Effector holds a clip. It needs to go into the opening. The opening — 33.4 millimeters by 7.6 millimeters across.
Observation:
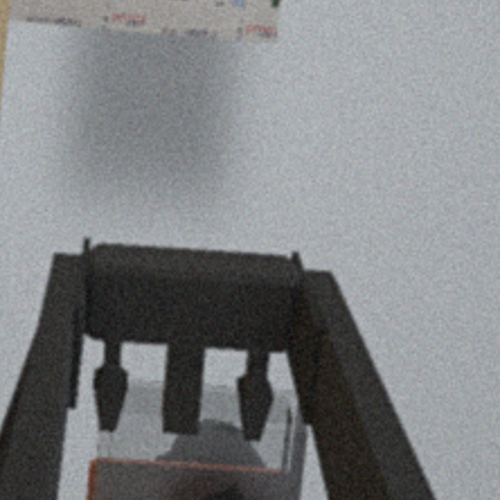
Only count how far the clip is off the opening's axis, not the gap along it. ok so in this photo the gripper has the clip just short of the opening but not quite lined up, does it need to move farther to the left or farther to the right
farther to the right

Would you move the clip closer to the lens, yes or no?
No

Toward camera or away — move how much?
6.4 mm away from the camera.
